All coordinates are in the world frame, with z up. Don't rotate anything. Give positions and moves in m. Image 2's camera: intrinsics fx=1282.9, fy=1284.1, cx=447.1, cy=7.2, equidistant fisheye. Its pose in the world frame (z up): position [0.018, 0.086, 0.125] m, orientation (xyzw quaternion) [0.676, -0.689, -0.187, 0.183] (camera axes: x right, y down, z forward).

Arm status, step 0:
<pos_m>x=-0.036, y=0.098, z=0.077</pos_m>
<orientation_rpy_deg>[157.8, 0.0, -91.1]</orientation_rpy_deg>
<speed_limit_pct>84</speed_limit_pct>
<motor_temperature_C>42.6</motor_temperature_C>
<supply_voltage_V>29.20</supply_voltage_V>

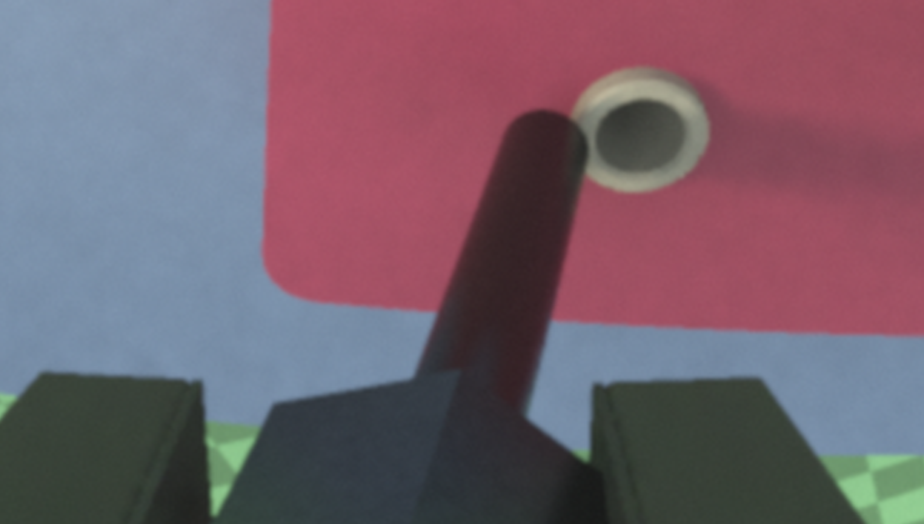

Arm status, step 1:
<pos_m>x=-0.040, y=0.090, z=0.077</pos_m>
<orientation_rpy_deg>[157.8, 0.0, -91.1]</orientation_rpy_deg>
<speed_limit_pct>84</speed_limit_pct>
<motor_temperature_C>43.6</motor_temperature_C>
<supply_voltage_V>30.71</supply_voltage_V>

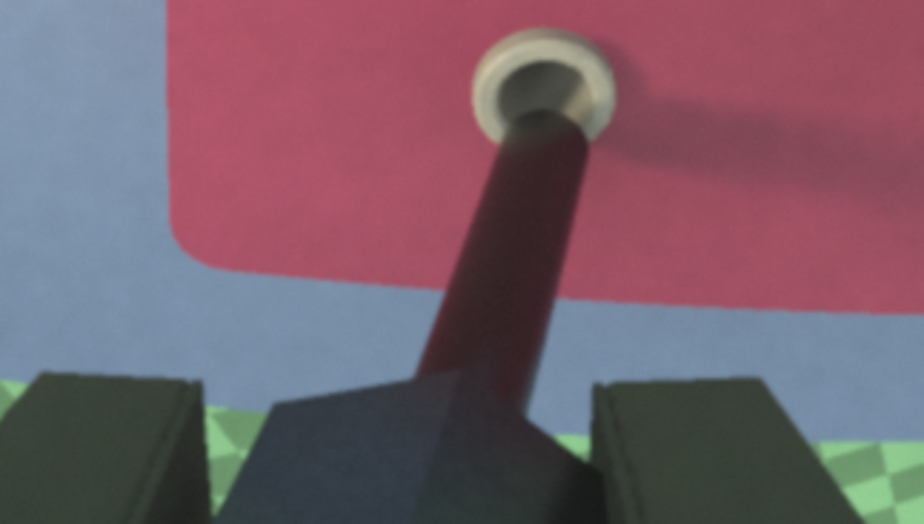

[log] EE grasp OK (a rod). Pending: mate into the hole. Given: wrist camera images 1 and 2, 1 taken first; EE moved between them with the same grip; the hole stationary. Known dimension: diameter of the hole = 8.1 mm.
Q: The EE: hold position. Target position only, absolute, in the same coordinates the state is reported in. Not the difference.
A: x=-0.040, y=0.090, z=0.077
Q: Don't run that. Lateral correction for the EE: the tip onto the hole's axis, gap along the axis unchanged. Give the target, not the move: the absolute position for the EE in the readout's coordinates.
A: x=-0.038, y=0.090, z=0.077
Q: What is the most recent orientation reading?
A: [157.8, 0.0, -91.1]
